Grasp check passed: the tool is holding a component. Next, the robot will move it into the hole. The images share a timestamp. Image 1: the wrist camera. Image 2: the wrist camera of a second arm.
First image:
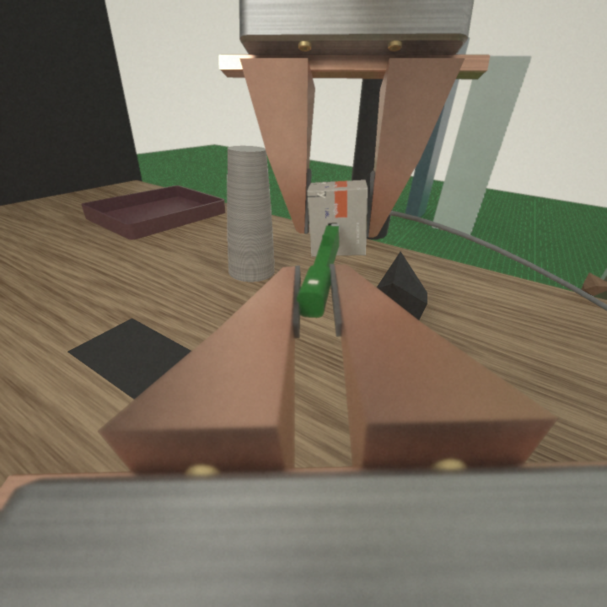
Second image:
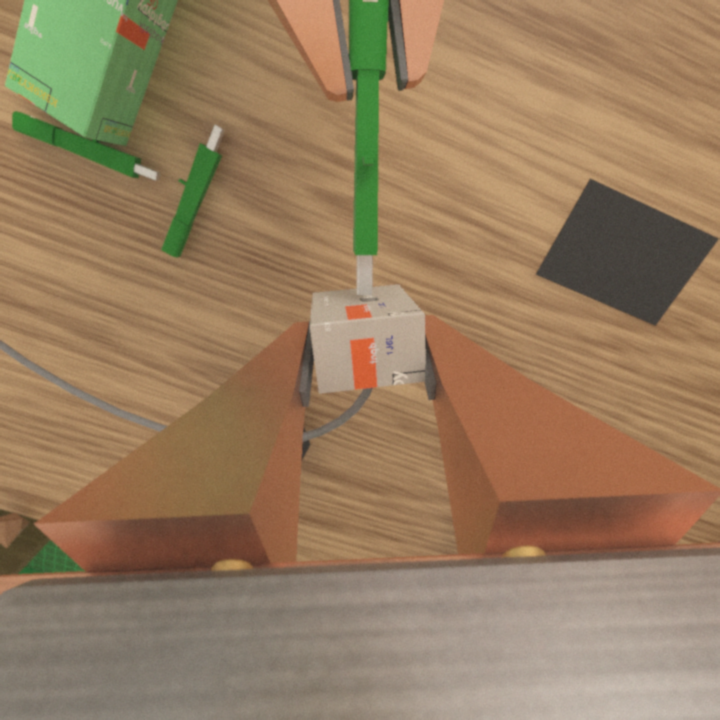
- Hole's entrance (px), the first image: (332, 227)
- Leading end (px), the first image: (335, 228)
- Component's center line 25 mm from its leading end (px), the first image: (328, 250)
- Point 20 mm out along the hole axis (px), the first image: (331, 244)
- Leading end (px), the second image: (364, 293)
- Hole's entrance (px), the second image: (369, 299)
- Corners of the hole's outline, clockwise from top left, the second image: (360, 298), (376, 296), (378, 300), (361, 302)
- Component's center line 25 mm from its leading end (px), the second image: (365, 186)
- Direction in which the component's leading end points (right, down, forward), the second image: [-0.01, 0.93, 0.38]
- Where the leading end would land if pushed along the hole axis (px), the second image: (364, 300)
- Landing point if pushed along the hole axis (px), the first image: (335, 226)
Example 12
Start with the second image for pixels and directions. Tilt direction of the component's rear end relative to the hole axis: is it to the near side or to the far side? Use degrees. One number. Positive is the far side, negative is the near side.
1.3
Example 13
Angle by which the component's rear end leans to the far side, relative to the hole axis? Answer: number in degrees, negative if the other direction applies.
1.3
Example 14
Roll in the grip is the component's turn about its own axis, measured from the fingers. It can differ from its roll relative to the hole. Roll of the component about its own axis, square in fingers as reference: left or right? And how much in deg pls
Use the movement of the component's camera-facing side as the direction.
Unclear from this view: probably between 11.0° left and 18.0° right. A closer look or another angle would help.
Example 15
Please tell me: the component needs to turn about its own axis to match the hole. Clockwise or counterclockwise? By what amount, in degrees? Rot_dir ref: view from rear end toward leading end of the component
Unclear from this view: somewhere between 15.0° clockwise and 13.0° counterclockwise. I'd look again from closer, or from another side.
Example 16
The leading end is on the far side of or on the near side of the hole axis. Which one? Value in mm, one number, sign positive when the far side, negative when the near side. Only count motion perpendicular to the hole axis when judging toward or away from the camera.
-0.6
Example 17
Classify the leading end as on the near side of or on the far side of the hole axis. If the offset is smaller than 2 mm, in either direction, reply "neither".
neither
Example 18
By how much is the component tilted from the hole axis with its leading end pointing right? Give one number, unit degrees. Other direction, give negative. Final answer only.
-5.0
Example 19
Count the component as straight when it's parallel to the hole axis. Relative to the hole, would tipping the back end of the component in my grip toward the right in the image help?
No
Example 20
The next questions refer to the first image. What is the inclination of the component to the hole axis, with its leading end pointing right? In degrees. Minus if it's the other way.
5.0
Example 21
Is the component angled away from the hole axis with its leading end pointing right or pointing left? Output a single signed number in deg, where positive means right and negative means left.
5.0
